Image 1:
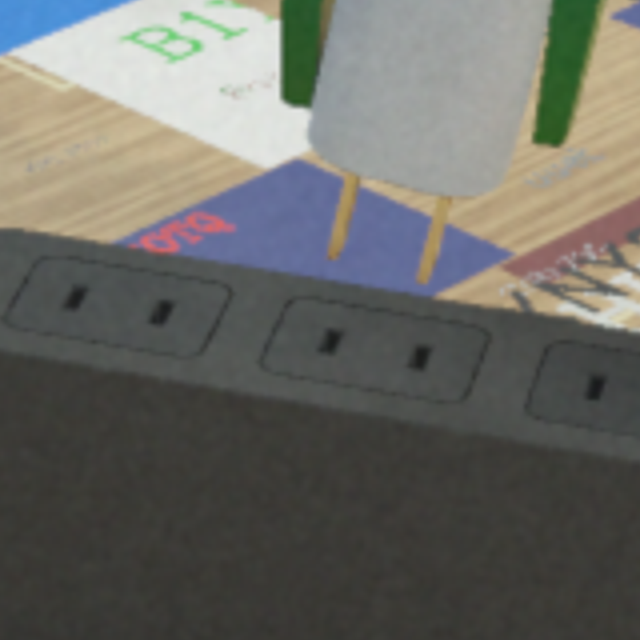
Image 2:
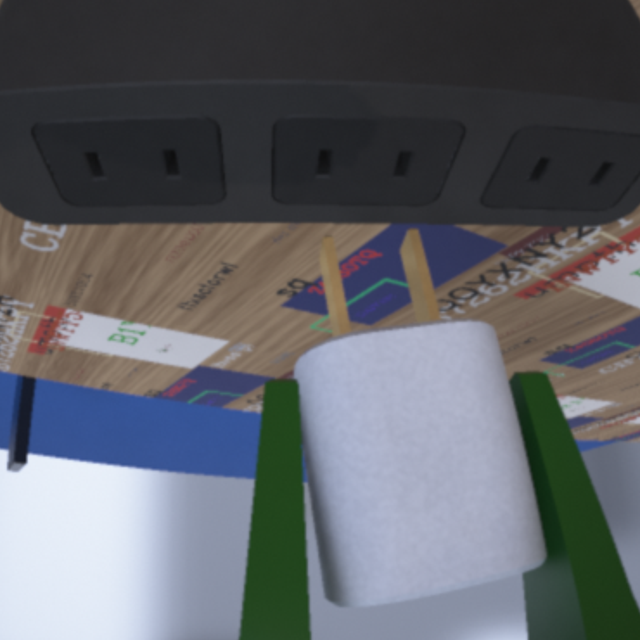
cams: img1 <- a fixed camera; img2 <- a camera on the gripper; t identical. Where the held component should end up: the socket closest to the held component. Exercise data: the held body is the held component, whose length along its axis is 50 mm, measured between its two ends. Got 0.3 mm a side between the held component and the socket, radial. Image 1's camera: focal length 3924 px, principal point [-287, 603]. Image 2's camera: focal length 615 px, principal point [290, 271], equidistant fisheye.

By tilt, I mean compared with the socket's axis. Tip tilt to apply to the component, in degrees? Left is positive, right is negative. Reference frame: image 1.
-6°

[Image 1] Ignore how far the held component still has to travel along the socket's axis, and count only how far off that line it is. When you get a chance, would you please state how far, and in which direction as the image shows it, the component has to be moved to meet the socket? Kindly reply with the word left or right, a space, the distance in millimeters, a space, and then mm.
right 0.6 mm
